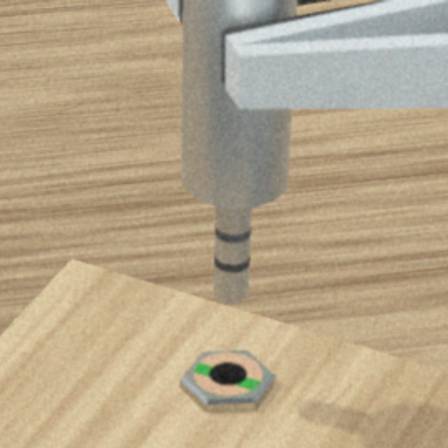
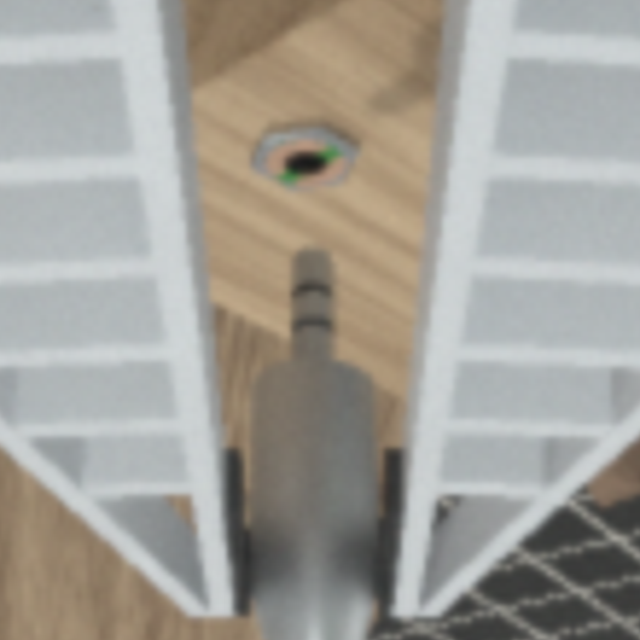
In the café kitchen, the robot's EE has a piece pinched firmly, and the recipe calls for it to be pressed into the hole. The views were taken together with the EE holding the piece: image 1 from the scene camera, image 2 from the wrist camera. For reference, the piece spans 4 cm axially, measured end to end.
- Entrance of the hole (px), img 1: (228, 374)
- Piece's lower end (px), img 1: (230, 296)
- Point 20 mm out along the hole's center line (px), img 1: (230, 212)
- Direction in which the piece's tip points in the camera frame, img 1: [-0.05, 0.76, 0.64]
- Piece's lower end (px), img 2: (312, 254)
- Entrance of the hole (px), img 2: (305, 163)
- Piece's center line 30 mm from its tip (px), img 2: (313, 558)
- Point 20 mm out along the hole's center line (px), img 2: (305, 347)
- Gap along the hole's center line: 10 mm
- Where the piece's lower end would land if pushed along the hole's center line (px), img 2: (312, 163)
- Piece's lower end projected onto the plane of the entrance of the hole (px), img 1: (229, 377)
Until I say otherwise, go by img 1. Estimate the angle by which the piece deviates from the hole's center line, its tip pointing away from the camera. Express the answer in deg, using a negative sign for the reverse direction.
0
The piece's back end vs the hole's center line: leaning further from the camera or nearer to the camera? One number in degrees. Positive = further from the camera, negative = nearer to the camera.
0
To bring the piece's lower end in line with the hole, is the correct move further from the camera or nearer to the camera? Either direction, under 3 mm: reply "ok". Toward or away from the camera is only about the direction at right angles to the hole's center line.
ok
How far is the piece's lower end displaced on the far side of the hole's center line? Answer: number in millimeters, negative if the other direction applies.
-1
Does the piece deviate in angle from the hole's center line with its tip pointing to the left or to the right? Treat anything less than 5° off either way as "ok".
ok
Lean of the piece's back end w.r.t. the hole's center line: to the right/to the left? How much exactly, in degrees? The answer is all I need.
Right, 1°
